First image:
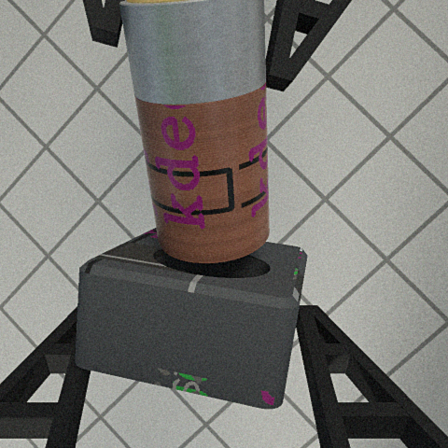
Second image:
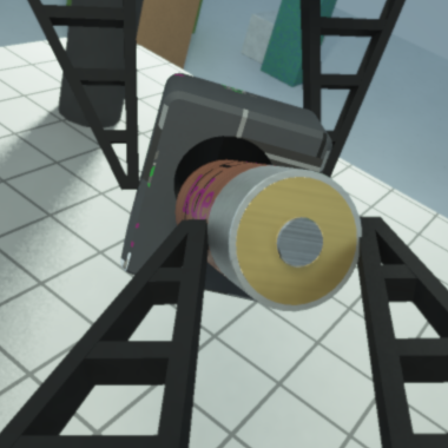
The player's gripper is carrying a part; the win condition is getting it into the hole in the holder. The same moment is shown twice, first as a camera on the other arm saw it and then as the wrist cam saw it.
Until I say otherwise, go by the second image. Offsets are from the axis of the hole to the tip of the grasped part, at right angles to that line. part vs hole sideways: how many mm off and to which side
0.9 mm, left
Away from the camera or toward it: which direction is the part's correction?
Toward the camera.
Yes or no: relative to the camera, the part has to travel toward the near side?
Yes
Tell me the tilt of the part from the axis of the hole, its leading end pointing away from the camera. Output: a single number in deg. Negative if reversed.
16
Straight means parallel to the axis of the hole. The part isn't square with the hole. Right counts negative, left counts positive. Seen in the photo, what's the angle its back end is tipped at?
-14°
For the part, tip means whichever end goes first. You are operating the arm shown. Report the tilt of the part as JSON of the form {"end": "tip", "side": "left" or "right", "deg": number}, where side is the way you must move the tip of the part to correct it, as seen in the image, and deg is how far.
{"end": "tip", "side": "right", "deg": 14}
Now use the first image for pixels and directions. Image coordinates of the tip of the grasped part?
[213, 234]
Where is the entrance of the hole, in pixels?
[211, 260]
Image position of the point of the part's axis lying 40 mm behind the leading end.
[196, 51]
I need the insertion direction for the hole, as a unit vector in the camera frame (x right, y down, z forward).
[-0.11, 0.96, 0.26]
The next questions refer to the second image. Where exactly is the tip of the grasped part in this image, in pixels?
[225, 210]
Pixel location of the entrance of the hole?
[225, 184]
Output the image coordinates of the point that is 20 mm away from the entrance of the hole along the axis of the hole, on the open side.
[230, 217]
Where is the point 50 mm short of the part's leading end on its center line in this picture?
[298, 241]
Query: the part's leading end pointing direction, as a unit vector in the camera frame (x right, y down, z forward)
[-0.32, -0.09, 0.94]
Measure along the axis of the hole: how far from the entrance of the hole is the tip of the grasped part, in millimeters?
5.0 mm
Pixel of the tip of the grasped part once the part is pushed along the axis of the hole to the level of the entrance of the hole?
[224, 203]
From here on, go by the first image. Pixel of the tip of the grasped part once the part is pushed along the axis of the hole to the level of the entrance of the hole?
[211, 255]
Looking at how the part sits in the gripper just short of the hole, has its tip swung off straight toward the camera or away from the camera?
Its tip has swung 19° away from the camera.
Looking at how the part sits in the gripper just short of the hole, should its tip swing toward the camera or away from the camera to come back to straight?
Its tip should swing 19° toward the camera.
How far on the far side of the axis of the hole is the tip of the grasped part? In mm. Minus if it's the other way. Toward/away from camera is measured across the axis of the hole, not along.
5.1
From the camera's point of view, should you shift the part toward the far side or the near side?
The near side
